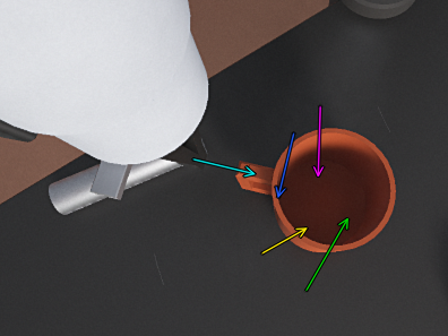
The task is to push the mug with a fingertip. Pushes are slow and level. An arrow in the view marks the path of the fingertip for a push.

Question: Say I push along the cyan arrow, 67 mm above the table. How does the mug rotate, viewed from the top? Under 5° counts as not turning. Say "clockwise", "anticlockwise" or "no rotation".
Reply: no rotation
